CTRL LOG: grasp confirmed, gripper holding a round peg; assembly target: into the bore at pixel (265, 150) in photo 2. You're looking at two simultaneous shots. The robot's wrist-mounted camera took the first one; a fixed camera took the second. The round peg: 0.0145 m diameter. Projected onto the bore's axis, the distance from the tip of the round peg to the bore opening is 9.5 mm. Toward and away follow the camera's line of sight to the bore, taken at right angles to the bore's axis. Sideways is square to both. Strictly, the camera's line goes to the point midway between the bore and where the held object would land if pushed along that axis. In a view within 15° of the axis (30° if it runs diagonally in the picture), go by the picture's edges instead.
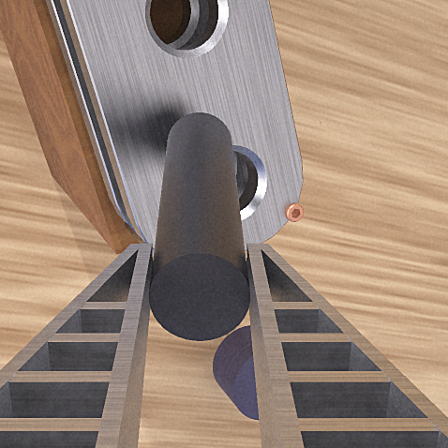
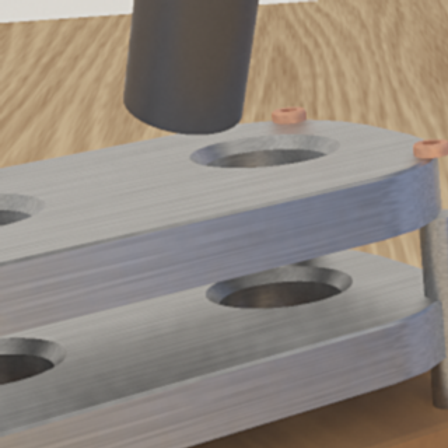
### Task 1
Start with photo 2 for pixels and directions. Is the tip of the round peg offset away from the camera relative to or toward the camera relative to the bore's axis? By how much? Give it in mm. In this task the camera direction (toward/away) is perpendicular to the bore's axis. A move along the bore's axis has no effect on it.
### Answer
14.3 mm toward
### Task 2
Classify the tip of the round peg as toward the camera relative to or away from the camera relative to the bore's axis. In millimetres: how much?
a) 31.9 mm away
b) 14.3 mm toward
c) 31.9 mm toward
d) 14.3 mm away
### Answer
b
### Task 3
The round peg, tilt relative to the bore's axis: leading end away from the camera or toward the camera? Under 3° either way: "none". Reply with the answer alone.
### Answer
away
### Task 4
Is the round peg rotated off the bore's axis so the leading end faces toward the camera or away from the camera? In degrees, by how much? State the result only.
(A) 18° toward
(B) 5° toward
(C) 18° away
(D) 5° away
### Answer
C
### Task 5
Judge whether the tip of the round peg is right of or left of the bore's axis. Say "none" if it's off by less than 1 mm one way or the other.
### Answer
left
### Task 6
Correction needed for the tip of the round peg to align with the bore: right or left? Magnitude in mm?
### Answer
9.6 mm right
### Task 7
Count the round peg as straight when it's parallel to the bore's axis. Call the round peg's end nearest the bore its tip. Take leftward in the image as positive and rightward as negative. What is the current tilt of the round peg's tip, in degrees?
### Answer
12°
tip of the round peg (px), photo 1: [199, 144]
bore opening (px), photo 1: [230, 185]
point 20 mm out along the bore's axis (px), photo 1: [265, 205]
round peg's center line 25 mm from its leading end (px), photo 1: [199, 185]
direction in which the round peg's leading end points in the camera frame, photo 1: [0.00, -0.45, 0.89]
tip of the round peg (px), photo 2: [183, 105]
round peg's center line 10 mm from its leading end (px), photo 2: [192, 32]
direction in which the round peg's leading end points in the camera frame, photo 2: [-0.23, 0.81, 0.54]
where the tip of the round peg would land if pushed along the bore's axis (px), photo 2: [192, 181]
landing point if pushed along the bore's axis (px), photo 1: [185, 136]
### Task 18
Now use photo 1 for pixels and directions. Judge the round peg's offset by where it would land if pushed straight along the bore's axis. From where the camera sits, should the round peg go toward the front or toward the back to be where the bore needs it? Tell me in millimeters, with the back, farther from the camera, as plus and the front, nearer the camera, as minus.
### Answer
+16.5 mm
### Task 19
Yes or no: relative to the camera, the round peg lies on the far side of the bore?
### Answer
No
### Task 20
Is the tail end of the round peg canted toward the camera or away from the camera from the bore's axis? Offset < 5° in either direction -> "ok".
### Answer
toward
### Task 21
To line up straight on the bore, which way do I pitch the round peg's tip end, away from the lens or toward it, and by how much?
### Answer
Toward the lens, 14°
